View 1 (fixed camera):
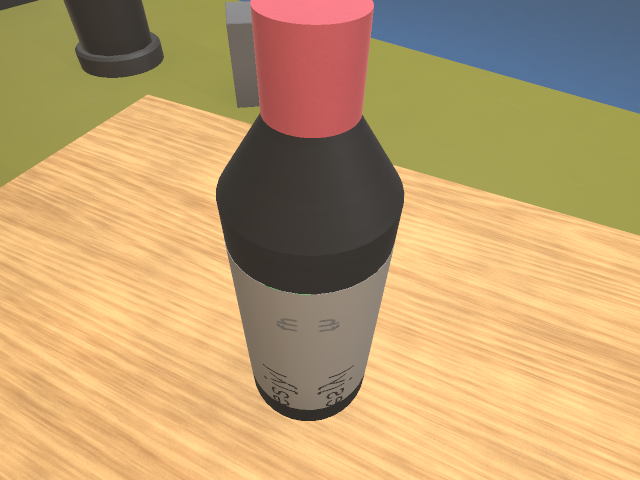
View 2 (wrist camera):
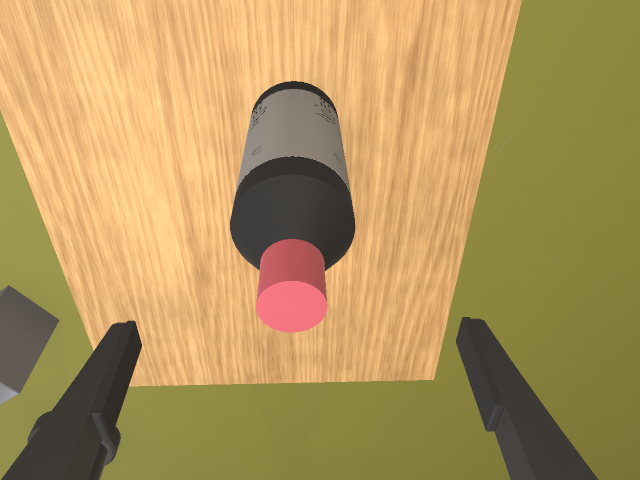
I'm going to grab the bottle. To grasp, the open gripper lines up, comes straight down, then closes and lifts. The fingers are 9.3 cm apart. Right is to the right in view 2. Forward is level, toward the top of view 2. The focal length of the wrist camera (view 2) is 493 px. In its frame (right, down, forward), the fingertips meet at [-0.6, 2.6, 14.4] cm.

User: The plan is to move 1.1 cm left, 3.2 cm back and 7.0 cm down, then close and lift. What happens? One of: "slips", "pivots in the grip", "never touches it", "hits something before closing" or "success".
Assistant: success
